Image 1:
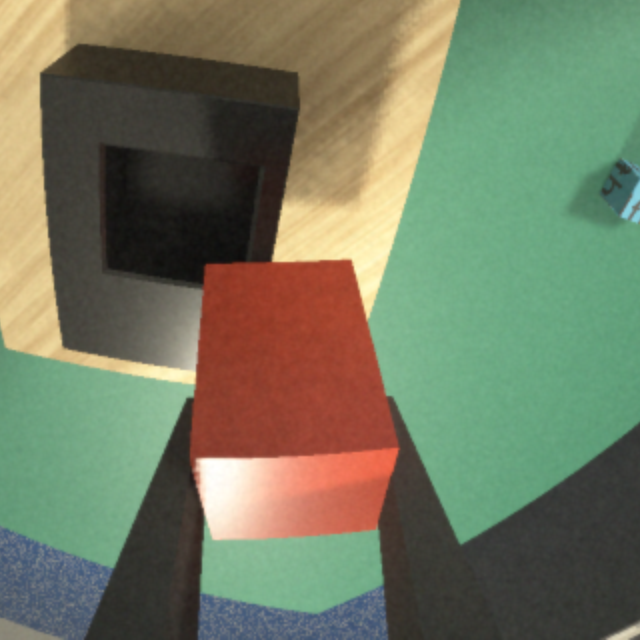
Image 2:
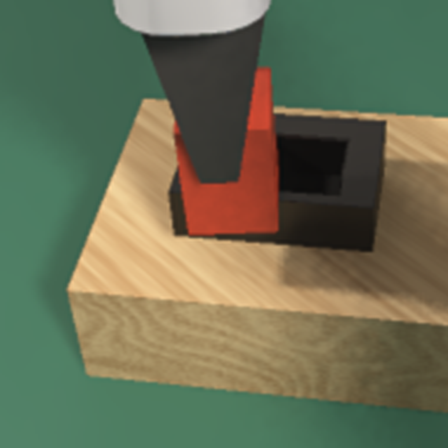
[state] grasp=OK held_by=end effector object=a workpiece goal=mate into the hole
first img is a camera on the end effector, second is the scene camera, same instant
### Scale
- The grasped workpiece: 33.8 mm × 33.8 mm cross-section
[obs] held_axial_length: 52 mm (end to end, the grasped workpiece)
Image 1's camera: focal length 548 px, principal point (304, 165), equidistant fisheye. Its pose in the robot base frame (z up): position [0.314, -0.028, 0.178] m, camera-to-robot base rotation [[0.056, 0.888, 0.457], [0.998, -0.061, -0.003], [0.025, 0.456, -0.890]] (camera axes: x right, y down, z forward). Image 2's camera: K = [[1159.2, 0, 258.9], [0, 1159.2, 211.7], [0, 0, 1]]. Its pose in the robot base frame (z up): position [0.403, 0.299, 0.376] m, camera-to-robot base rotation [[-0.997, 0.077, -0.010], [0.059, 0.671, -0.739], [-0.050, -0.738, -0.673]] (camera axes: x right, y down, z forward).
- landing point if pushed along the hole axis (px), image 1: (280, 311)

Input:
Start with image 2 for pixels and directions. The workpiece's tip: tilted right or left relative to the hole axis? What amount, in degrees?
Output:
right, 0.9 deg

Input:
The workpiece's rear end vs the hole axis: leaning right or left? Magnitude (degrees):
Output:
left, 0.9 deg
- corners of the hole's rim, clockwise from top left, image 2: (265, 134), (347, 139), (337, 194), (251, 188)
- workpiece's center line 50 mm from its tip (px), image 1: (294, 494)

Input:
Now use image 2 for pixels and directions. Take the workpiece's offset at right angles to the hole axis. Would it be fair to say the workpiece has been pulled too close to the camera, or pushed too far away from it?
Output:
pulled
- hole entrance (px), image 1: (175, 224)
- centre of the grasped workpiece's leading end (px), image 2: (234, 201)

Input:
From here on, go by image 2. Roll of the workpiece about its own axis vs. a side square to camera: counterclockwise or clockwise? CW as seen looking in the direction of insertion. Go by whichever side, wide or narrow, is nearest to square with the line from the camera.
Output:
clockwise
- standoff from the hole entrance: 1 mm
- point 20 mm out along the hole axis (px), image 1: (158, 280)

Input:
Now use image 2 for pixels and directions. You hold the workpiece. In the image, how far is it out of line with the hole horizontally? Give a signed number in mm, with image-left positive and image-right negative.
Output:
+27 mm

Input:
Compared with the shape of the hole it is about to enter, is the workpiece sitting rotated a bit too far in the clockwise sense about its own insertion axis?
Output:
No

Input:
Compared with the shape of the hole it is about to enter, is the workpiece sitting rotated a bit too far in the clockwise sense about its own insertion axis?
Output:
No
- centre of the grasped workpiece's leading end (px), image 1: (279, 315)
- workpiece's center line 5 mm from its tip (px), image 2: (233, 192)
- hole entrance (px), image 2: (300, 163)
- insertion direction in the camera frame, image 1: [-0.02, -0.46, 0.89]
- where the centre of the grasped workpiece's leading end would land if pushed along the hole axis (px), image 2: (234, 204)
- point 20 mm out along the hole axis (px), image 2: (299, 124)
